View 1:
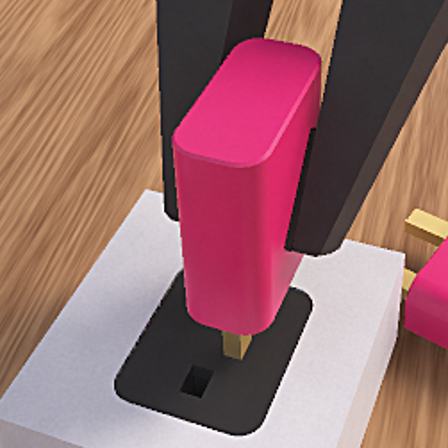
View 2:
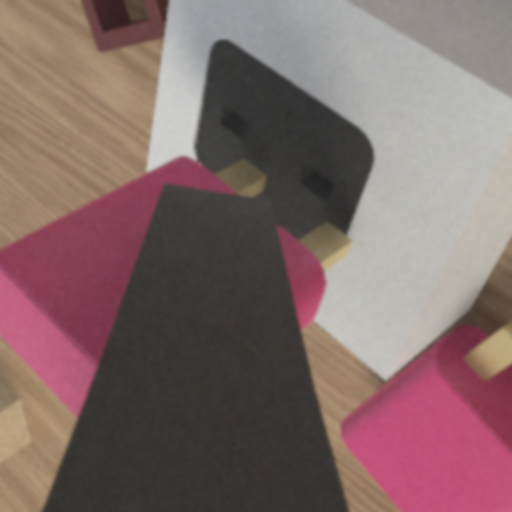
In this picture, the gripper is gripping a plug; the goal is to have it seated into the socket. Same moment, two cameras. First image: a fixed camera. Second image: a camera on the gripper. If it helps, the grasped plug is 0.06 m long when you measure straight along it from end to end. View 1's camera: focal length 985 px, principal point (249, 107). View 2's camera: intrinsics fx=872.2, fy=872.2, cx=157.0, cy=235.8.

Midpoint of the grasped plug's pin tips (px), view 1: (256, 310)
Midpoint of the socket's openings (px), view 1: (217, 341)
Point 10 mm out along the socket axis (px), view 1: (215, 311)
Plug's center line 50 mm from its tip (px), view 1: (251, 135)
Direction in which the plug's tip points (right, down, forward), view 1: [0.02, 0.80, 0.60]
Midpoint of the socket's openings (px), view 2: (273, 152)
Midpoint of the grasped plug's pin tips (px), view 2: (295, 204)
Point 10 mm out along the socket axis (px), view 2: (238, 171)
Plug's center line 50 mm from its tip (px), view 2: (96, 327)
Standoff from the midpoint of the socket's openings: 2.2 mm
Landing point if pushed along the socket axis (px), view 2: (303, 200)
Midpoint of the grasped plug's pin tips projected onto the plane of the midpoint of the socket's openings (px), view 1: (256, 317)
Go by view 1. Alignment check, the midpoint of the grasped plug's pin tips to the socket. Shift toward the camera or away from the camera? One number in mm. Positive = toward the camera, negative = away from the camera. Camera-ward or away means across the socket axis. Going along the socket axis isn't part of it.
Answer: 6.3
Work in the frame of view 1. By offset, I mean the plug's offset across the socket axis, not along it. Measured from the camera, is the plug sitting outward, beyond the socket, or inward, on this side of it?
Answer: Outward
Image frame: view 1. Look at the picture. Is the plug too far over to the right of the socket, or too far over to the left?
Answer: right
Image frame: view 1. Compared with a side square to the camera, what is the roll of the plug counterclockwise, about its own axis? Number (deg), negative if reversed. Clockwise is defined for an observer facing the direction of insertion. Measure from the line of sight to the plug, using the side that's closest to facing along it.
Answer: -22
